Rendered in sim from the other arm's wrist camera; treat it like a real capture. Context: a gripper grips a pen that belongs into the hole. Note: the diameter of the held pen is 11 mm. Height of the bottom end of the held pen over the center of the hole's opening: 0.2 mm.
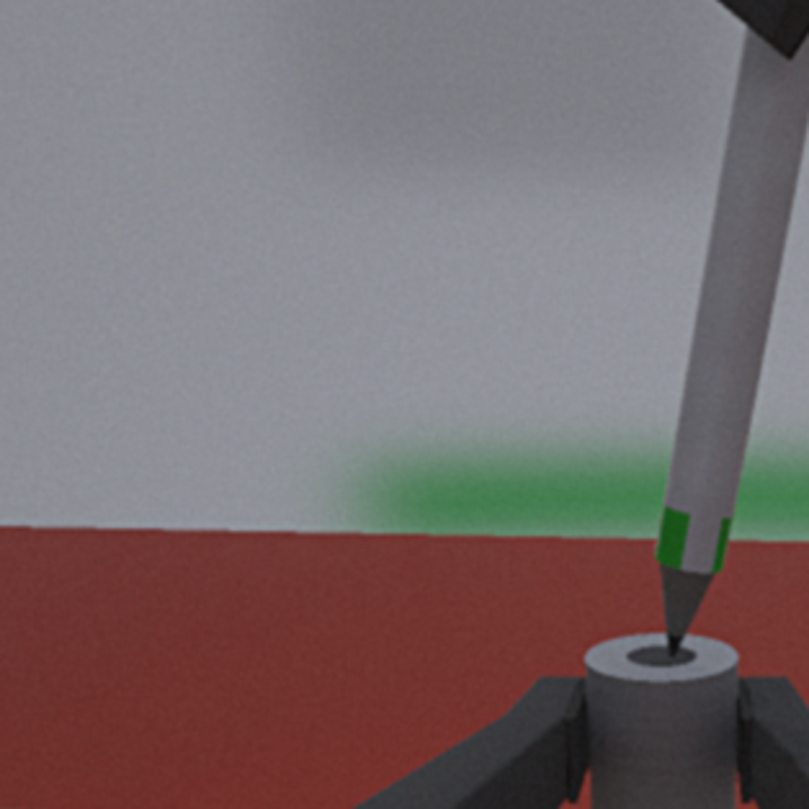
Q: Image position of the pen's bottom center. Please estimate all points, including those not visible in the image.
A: (671, 655)

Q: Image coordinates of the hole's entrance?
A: (661, 655)

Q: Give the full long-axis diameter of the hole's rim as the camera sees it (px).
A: 71 px

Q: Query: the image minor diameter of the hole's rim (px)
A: 22 px

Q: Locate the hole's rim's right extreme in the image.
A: (697, 655)

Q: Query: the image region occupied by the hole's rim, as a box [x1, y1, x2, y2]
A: [626, 645, 697, 667]

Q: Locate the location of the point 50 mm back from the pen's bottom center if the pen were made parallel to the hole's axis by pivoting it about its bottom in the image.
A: (669, 330)

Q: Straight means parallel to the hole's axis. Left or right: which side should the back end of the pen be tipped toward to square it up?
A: Left

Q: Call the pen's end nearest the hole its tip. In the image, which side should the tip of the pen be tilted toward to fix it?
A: Right
